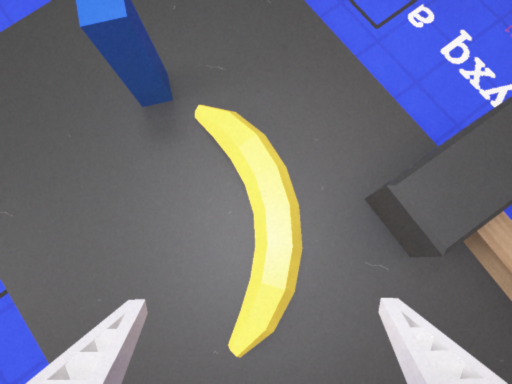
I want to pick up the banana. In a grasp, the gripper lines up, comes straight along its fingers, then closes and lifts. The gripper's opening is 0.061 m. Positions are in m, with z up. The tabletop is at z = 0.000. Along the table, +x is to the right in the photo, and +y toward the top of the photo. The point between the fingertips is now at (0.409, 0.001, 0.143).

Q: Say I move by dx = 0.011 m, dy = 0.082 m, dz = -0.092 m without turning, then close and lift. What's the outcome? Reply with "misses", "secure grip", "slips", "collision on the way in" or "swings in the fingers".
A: misses

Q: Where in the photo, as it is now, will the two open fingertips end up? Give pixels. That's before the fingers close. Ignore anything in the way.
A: (227, 137) and (333, 135)

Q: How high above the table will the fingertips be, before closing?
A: 0.051 m

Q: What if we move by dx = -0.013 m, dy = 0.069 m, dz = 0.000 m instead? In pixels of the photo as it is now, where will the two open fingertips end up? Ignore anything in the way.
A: (118, 68) and (319, 65)

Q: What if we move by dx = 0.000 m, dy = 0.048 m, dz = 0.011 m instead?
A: (144, 118) and (380, 114)

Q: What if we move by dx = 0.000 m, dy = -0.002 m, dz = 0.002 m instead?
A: (142, 317) and (383, 315)
